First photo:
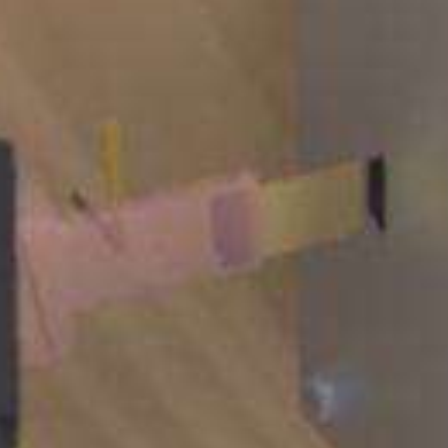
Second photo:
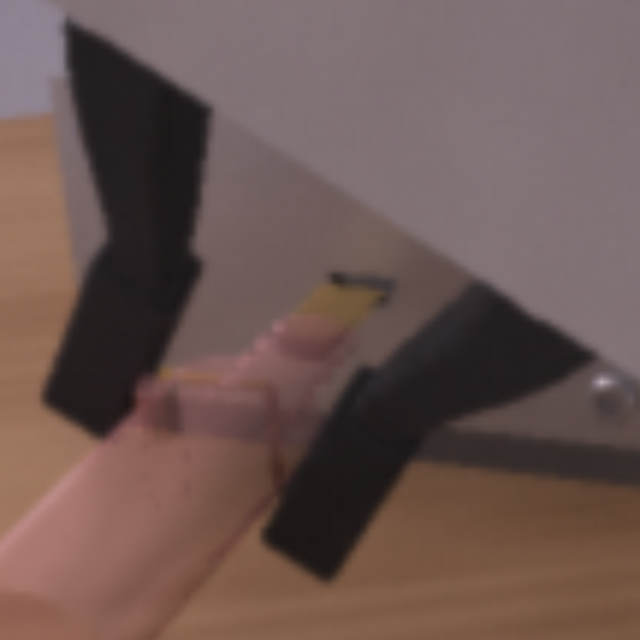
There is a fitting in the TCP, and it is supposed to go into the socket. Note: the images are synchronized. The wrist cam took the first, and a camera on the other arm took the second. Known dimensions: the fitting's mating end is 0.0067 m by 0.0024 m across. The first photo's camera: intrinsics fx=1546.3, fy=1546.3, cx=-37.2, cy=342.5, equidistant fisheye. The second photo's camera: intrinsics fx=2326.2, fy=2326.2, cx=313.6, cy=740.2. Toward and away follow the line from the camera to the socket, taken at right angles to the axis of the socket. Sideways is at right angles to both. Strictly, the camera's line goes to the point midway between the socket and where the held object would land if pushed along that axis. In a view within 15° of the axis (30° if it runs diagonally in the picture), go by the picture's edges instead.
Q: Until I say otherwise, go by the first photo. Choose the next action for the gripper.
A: It's lined up and straight, so guide it straight in.
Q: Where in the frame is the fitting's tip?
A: [355, 192]
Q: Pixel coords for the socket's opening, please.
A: [376, 190]
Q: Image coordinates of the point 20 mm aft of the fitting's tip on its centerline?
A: [140, 245]
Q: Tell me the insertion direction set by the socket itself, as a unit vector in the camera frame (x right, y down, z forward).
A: [0.95, -0.25, 0.19]
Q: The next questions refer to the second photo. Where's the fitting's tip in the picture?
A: [352, 297]
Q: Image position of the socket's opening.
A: [363, 290]
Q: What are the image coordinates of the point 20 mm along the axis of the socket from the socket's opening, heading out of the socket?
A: [289, 370]
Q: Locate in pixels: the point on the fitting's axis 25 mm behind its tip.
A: [256, 400]
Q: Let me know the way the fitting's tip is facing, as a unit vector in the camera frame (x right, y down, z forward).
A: [0.38, -0.53, 0.76]
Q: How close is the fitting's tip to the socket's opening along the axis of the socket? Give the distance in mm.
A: 2.1 mm
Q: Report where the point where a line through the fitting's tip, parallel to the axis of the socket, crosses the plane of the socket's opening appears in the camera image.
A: [359, 289]
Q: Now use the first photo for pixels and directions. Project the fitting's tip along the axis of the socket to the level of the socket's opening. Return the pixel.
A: [376, 186]
